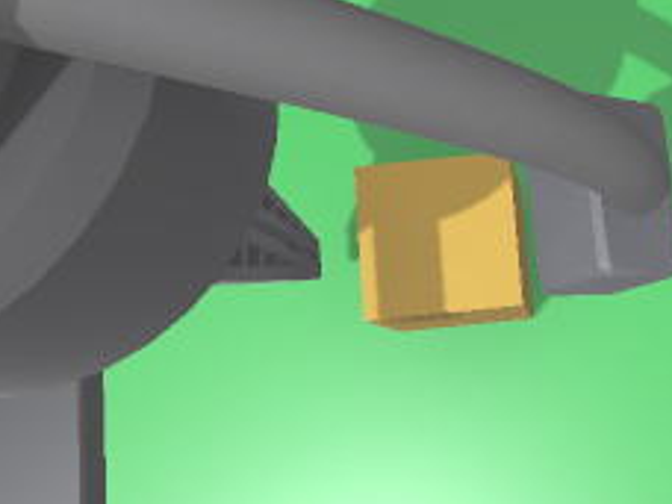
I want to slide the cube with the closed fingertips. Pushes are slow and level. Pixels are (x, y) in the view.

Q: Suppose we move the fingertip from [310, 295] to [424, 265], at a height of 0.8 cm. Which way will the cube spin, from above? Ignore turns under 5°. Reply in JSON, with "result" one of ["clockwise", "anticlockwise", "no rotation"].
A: {"result": "no rotation"}
